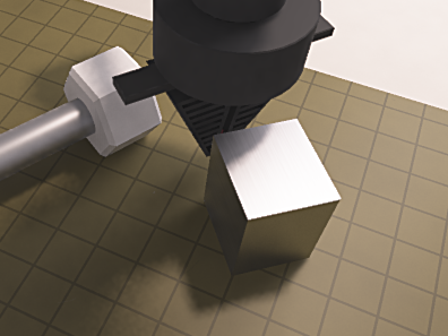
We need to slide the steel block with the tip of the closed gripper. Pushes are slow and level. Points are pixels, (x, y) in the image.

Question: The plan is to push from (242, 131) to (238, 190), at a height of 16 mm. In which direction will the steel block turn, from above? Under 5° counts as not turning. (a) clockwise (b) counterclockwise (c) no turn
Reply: b
